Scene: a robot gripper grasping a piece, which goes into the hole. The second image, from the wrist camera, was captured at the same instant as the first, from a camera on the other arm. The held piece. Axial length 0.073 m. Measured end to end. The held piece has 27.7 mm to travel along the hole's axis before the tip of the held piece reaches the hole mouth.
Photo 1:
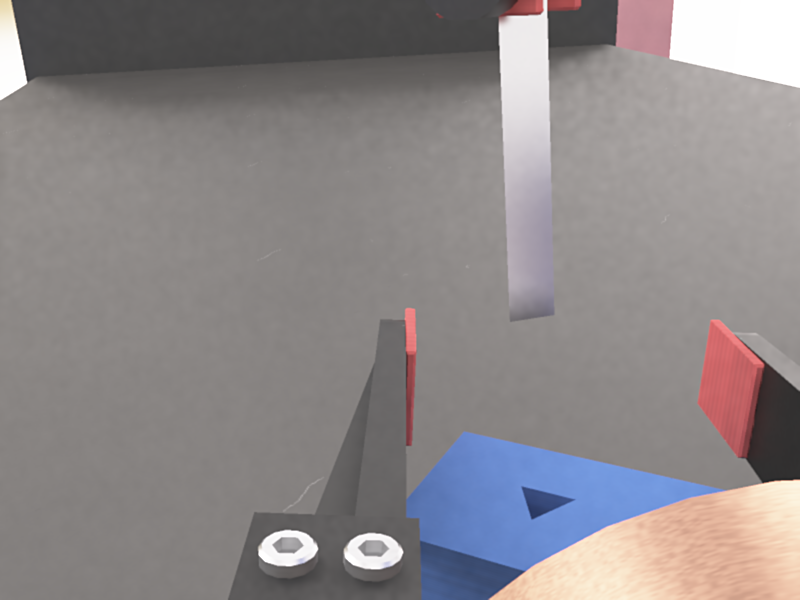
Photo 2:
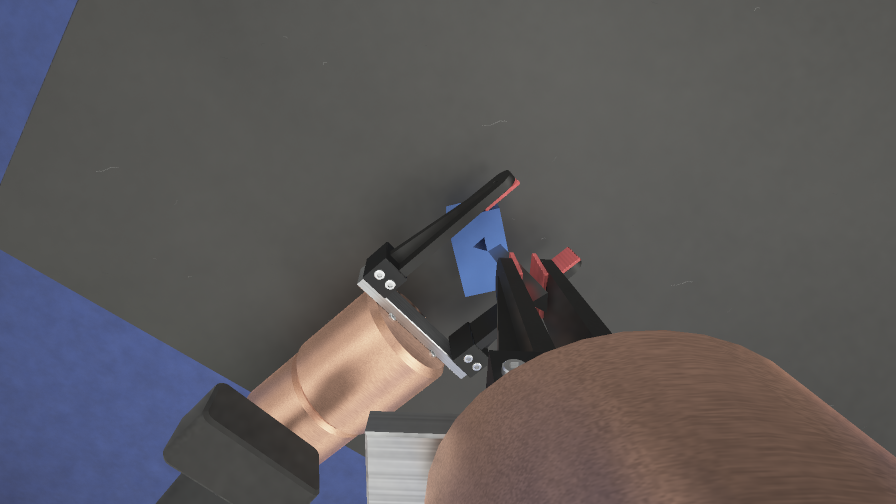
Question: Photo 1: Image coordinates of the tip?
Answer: [525, 315]
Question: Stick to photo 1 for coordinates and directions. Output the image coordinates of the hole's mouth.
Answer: [542, 501]
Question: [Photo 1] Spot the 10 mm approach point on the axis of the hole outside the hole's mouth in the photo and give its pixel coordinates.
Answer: [544, 445]
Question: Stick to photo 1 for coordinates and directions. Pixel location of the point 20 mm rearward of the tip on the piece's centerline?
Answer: [521, 183]
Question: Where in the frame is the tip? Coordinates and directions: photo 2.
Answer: [496, 251]
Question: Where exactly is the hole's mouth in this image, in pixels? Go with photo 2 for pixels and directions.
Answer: [481, 245]
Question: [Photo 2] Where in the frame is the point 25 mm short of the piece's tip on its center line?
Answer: [507, 264]
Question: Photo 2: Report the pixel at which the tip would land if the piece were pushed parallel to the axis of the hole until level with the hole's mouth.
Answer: [490, 233]
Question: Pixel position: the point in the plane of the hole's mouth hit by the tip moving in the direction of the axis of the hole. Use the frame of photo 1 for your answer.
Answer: [522, 471]
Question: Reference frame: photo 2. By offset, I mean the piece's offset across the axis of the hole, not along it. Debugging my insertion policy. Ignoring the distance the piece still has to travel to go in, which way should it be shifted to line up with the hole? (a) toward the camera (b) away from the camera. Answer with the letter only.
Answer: b
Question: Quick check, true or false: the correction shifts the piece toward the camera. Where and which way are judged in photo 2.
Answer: False
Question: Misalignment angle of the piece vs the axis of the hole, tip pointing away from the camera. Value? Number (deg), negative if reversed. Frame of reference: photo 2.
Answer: 5
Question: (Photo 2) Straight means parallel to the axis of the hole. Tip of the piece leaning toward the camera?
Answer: No
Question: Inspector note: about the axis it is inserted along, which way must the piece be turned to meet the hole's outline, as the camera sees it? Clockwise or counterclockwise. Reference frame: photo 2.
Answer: counterclockwise
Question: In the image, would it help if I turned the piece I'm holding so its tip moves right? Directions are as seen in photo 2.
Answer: Yes
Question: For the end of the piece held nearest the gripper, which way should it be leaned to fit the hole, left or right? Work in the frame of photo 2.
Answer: left
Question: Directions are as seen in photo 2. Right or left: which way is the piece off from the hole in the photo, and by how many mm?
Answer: Right, 6.8 mm
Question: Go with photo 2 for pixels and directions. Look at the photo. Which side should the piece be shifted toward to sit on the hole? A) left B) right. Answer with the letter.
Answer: A
